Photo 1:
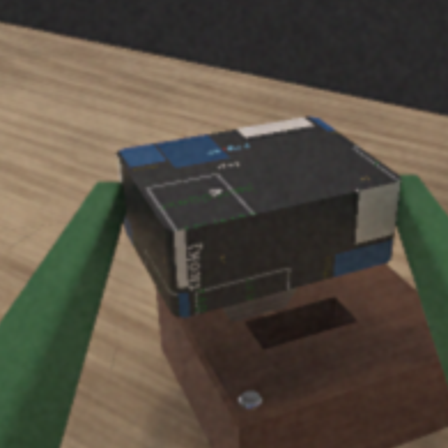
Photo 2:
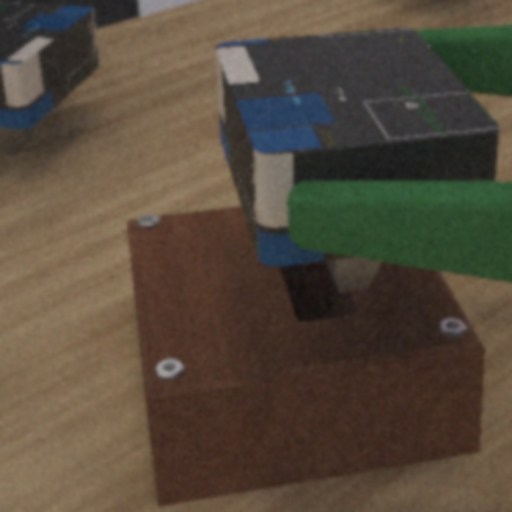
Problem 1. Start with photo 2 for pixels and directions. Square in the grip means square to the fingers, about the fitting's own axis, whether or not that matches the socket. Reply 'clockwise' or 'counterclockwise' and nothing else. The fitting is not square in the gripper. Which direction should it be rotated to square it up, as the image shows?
clockwise
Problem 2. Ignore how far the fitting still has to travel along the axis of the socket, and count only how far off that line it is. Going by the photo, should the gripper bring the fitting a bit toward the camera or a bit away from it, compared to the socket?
A bit away from the camera, 15.3 mm.
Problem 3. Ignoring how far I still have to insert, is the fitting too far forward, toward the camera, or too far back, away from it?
It's too far forward.
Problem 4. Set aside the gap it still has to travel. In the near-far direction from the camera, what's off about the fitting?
It's too near the camera.
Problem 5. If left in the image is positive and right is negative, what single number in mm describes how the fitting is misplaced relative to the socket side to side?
-6.7 mm
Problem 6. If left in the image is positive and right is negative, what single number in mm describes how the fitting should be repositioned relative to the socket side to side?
+6.7 mm
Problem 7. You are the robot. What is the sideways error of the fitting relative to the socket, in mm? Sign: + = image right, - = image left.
+6.7 mm
